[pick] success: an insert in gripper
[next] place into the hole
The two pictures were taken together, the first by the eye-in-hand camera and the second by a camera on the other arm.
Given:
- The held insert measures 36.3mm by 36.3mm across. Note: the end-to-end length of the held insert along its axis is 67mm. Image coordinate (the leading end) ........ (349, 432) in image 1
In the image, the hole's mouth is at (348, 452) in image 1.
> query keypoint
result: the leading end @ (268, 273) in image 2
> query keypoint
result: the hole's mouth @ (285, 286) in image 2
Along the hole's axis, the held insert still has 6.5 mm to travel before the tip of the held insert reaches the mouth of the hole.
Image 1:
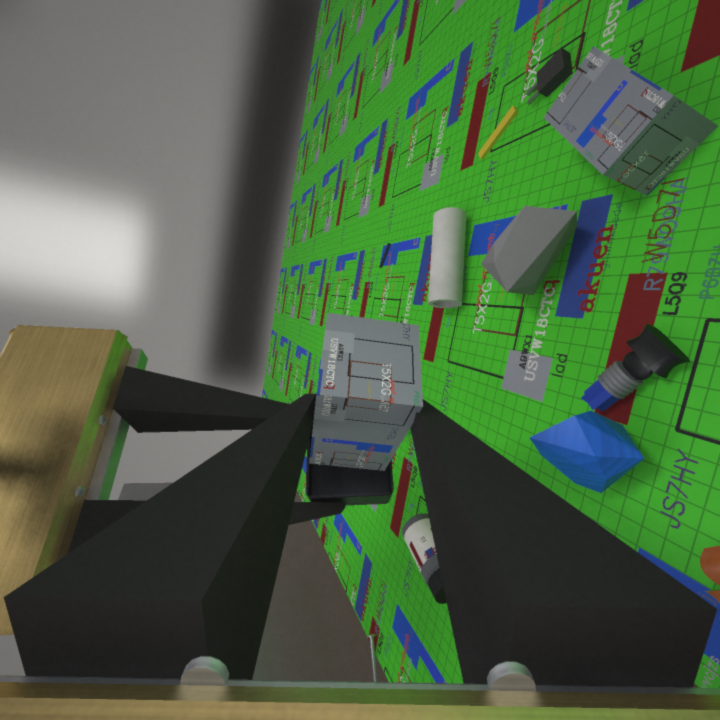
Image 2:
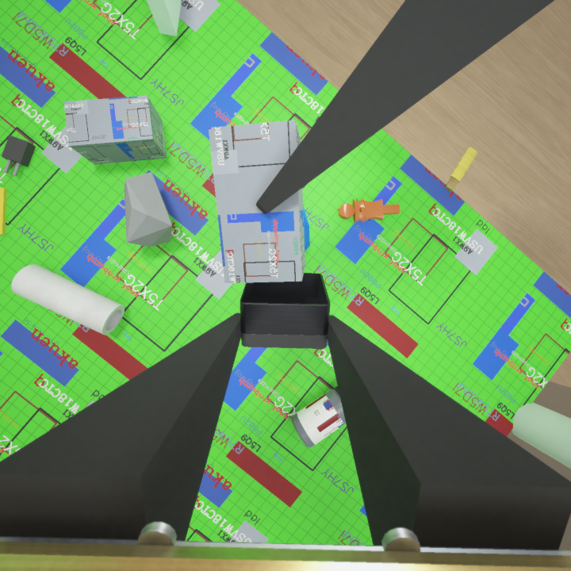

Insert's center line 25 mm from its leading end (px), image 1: (356, 409)
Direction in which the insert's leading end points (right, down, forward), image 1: [-0.14, 0.56, 0.81]
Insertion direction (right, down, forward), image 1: [0.00, 0.50, 0.87]
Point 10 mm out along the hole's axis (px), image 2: (285, 268)
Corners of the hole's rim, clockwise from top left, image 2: (251, 272), (320, 273), (328, 304), (241, 302)
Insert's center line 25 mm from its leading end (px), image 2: (265, 224)
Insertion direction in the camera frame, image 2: [-0.02, 0.92, 0.39]
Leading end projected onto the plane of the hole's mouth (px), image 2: (268, 285)
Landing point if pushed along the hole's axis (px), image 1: (349, 436)

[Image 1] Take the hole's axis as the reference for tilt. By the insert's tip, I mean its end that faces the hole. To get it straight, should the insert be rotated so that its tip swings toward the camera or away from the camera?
Away from the camera

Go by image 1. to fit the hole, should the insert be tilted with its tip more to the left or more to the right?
right

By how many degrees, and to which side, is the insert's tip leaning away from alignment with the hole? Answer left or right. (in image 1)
9 degrees, left

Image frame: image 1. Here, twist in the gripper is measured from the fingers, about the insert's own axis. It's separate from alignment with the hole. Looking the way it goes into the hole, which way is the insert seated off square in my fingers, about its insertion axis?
Clockwise

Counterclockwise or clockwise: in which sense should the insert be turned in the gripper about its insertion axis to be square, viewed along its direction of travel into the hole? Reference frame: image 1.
Counterclockwise

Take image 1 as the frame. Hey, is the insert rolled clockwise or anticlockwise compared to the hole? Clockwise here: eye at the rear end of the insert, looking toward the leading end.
Clockwise

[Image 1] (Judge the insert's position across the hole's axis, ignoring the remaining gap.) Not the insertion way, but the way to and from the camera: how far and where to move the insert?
8.7 mm closer to the camera

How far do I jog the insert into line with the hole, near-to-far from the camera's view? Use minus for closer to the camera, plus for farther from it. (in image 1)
-8.7 mm
